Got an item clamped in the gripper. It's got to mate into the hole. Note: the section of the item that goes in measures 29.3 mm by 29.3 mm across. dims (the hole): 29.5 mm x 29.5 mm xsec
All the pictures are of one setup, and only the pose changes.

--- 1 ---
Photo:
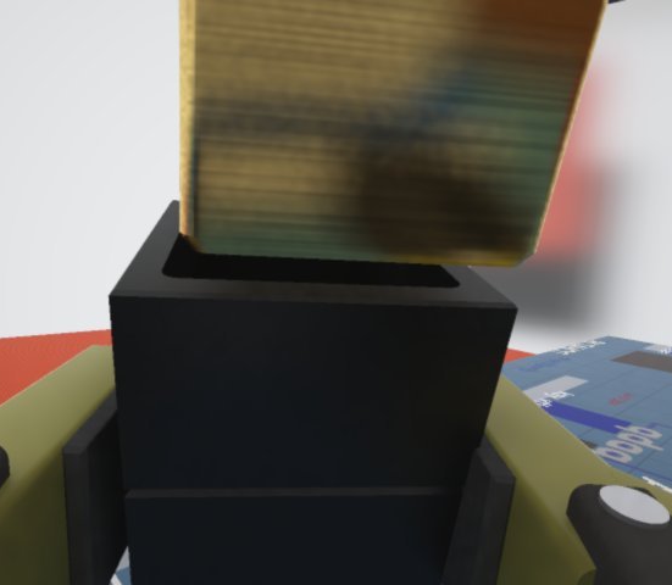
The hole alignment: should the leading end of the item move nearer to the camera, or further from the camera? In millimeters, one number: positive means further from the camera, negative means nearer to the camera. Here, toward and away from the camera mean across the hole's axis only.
6
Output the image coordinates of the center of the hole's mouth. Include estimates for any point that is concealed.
[301, 238]

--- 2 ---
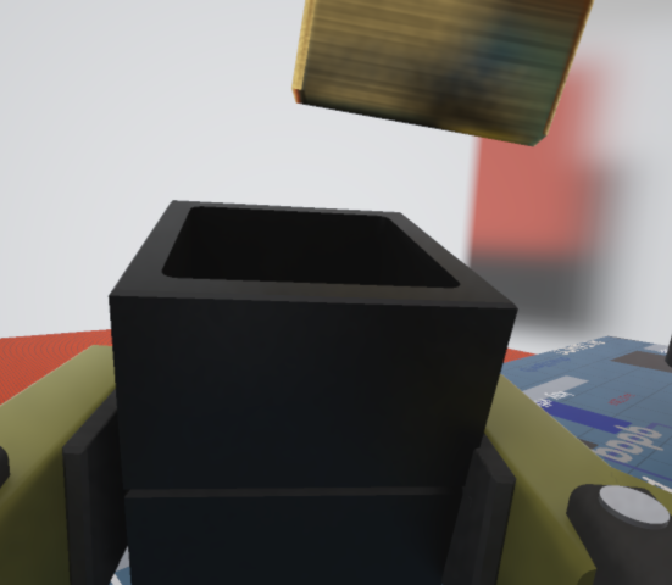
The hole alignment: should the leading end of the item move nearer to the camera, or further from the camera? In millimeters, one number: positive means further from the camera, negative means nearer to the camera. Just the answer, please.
-15
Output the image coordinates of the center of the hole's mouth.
[301, 238]

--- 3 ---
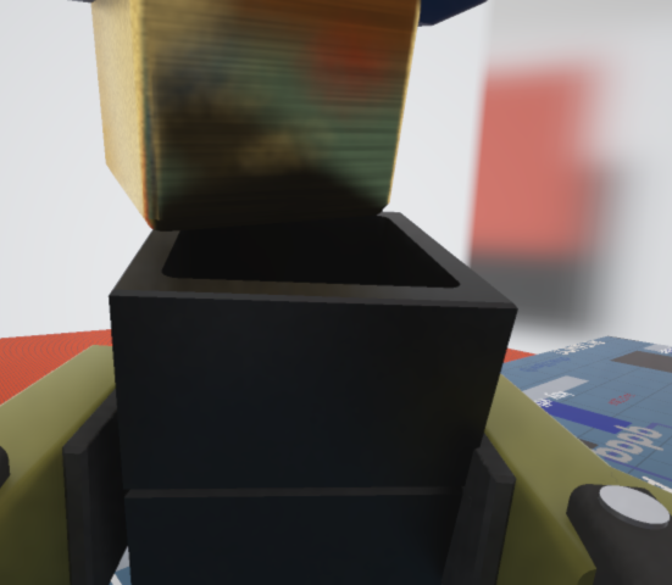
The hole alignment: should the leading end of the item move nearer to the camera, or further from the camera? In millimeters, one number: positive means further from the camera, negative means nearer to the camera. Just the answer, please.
-7
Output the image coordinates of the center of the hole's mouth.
[301, 238]
